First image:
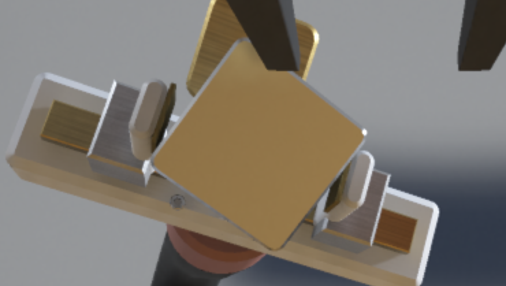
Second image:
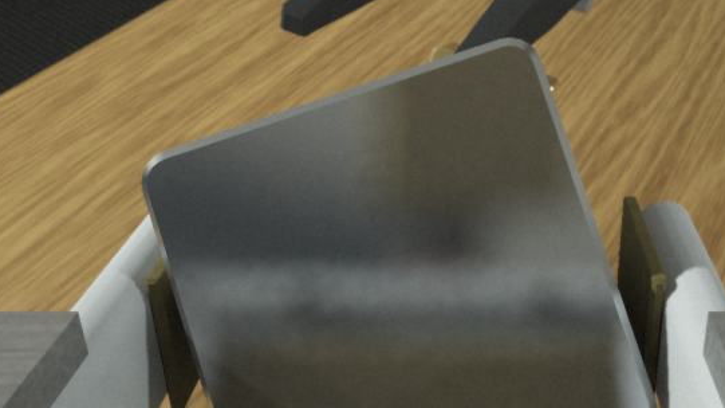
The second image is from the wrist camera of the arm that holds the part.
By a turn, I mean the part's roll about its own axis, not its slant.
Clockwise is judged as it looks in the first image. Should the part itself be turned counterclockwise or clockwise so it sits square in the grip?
Counterclockwise
